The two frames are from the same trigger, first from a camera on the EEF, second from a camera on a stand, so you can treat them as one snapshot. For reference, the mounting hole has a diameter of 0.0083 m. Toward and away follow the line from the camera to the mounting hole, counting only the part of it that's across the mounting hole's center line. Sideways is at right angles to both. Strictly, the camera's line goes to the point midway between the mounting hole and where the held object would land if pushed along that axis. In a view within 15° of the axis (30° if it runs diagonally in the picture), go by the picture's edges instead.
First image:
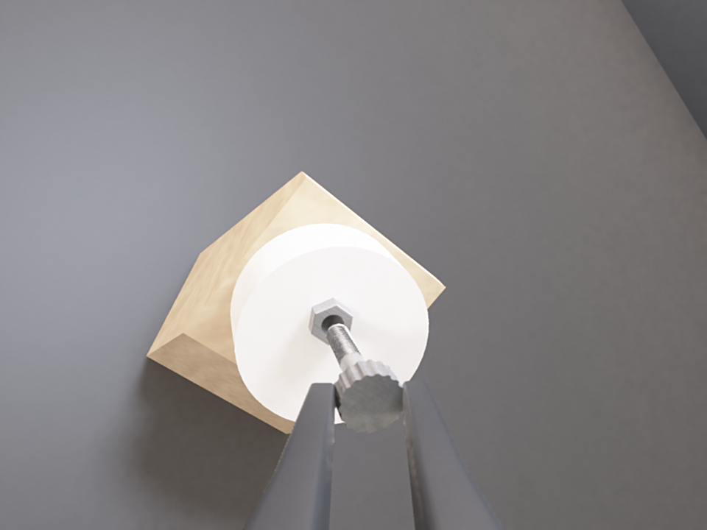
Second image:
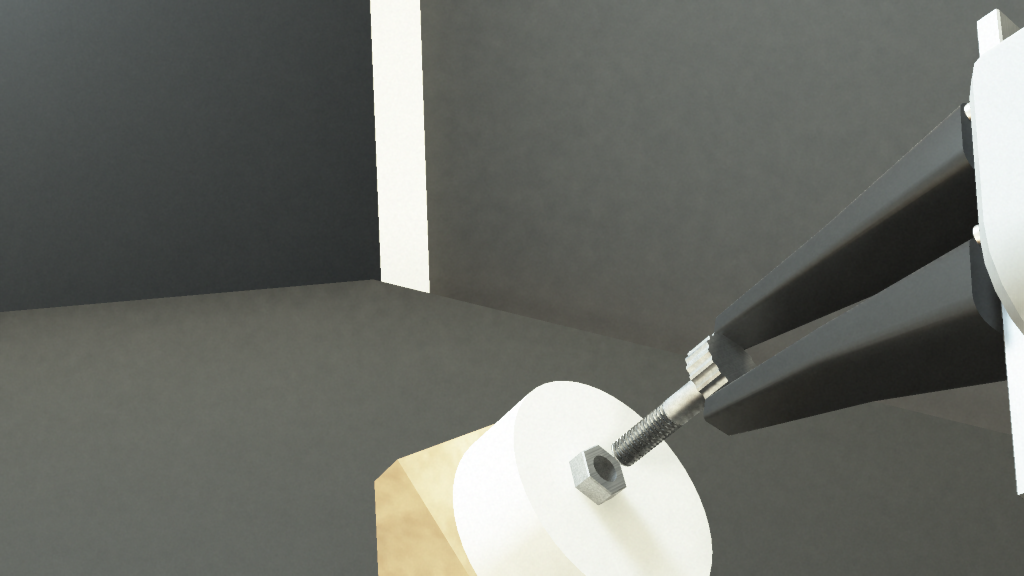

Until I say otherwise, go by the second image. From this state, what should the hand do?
It's lined up and straight, so push it straight in.

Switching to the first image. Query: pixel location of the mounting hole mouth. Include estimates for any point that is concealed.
[332, 325]

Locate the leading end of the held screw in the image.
[337, 333]

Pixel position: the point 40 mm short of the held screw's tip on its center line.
[368, 396]

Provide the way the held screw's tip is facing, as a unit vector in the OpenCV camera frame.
[-0.25, -0.33, 0.91]

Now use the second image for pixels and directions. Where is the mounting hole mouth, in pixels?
[605, 468]

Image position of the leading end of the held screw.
[621, 454]

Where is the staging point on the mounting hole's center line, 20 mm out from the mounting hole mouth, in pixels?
[653, 430]

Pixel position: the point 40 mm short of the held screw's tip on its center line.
[724, 372]

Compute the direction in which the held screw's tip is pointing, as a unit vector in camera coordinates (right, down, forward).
[-0.60, 0.60, 0.53]

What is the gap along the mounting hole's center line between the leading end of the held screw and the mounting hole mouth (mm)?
7.2 mm

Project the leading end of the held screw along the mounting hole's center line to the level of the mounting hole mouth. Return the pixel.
[604, 468]

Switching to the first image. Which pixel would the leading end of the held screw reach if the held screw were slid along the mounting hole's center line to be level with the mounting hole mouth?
[332, 324]
